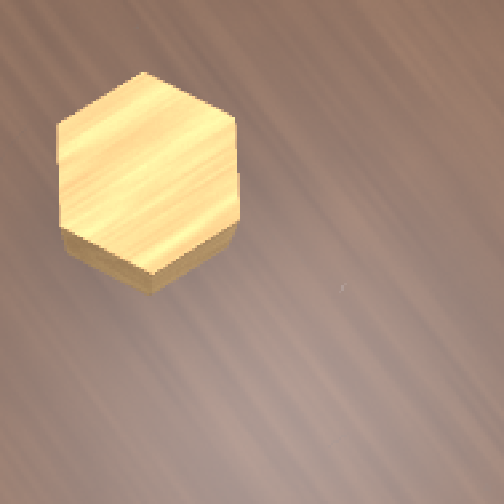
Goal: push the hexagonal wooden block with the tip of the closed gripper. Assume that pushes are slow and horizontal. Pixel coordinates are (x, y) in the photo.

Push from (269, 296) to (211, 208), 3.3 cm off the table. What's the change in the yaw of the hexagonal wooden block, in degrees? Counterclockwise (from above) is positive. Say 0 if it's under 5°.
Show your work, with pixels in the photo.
In the photo, it goes mostly up.
The center of mass is at (146, 189). Projected to the push's height, it's at (147, 178).
The push's line passes right of the center of mass.
Pushing up, right of the center of mass, turns it counterclockwise.
Answer: 13
